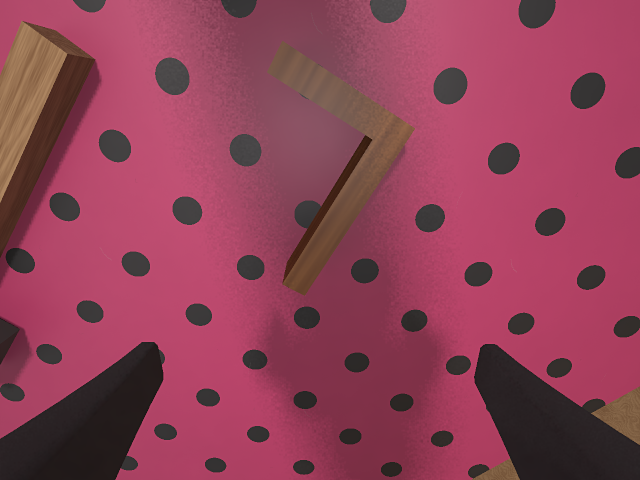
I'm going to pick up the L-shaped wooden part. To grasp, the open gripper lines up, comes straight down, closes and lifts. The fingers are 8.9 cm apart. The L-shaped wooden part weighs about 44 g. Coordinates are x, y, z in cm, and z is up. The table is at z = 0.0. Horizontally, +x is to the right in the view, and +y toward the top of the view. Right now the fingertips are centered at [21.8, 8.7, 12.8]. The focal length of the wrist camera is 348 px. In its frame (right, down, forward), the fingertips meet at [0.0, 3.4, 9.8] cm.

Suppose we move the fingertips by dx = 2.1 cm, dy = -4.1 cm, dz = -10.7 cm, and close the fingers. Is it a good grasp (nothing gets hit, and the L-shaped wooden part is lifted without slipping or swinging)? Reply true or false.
false

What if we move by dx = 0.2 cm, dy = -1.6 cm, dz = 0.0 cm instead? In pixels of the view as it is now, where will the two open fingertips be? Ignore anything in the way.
[177, 404] and [476, 406]
